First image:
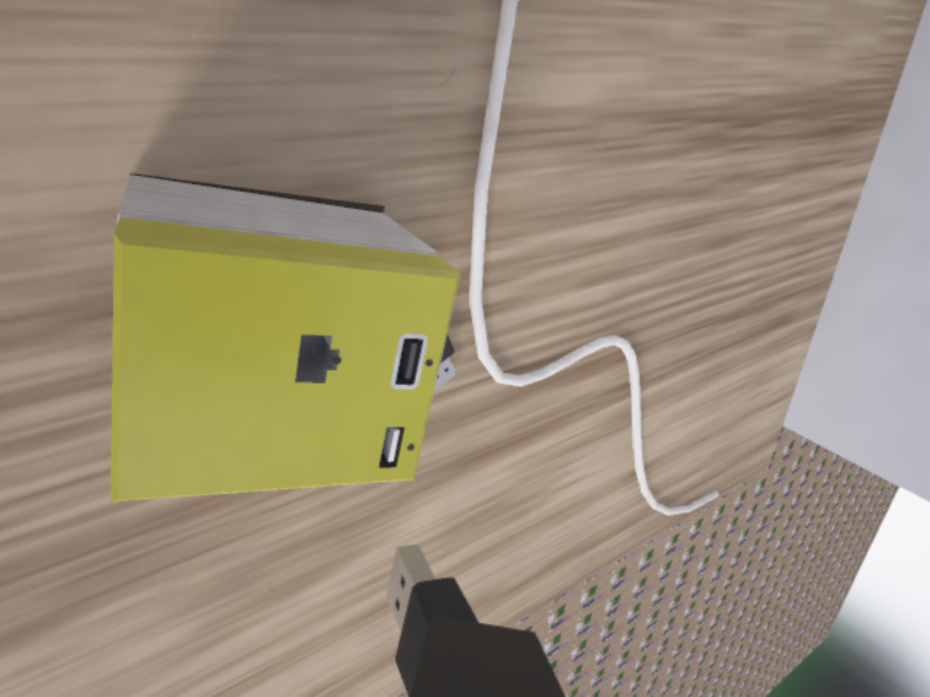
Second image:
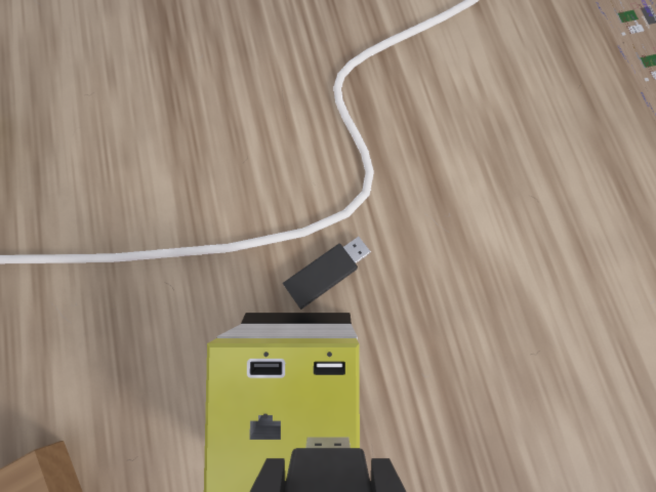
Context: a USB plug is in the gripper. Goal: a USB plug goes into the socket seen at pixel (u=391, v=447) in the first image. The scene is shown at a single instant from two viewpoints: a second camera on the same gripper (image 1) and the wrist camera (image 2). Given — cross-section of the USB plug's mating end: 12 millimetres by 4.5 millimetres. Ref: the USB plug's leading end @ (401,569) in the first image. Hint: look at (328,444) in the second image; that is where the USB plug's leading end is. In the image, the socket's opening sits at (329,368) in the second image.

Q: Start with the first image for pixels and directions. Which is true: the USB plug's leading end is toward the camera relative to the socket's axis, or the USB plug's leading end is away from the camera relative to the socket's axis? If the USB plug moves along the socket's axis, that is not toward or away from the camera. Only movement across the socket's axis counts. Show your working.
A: Leading end at (401,569), socket at (391,447)
Gap along the axis ≈ 43.1 mm
Pushed straight in, it lands at (346,447)
Its miss has a component of 21.4 px toward the camera
Scale that way ≈ 3.09 px/mm
Offset = 21.4 / 3.09 = 6.9 mm
Answer: toward
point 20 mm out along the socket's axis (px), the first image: (418,494)
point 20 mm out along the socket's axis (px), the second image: (329,380)
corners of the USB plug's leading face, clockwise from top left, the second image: (306,436), (349,436), (349,452), (306,452)
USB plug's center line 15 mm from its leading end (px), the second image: (328,469)
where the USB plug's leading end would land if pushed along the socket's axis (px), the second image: (328,400)
